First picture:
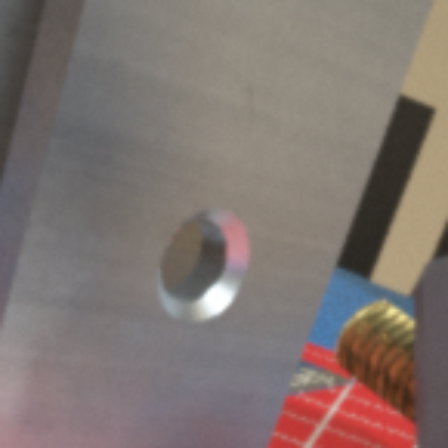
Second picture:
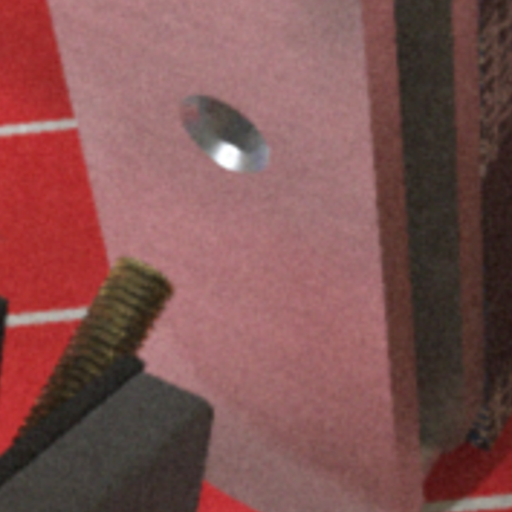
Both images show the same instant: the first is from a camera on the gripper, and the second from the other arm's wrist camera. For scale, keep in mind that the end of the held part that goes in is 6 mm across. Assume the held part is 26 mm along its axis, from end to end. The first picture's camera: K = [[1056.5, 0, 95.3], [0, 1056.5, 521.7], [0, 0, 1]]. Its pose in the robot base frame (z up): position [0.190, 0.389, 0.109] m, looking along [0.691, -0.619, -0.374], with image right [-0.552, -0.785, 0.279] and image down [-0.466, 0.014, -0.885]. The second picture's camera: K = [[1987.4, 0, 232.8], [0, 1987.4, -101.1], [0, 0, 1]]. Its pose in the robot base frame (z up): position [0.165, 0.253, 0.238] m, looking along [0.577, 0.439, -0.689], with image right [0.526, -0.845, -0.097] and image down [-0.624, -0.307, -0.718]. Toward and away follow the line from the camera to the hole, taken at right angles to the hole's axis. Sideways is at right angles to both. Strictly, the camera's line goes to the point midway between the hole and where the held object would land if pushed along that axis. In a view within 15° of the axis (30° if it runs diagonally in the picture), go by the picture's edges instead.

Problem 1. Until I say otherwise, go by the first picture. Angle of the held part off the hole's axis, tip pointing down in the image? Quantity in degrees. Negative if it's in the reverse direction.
-9.1
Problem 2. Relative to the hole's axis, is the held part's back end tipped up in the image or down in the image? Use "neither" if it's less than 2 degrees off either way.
down
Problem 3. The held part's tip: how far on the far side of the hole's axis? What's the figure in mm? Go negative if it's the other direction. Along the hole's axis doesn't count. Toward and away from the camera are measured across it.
+2.3
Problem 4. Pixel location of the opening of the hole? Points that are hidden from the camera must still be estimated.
(204, 266)
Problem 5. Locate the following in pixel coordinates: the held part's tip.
(362, 334)
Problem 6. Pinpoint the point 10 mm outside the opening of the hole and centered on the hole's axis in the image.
(284, 305)
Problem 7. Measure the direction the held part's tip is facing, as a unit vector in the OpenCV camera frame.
[-0.53, -0.61, 0.59]
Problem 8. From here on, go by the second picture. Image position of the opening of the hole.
(223, 134)
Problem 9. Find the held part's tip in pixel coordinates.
(146, 274)
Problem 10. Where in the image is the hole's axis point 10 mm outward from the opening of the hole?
(164, 212)
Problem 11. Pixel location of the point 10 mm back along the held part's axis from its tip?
(89, 374)
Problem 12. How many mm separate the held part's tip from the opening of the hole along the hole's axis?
16.3 mm
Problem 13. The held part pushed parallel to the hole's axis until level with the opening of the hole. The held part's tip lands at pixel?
(245, 142)
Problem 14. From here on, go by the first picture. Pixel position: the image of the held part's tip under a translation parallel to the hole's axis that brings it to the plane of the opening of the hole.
(224, 269)
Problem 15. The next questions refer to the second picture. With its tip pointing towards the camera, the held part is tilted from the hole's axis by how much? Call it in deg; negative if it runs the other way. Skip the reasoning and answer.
+7.4
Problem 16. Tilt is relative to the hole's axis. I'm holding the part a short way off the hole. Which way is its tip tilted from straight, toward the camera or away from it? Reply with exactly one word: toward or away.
toward
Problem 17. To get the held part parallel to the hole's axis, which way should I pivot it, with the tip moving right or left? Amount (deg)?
right, 7.0 degrees
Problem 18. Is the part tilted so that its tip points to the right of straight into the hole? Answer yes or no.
no
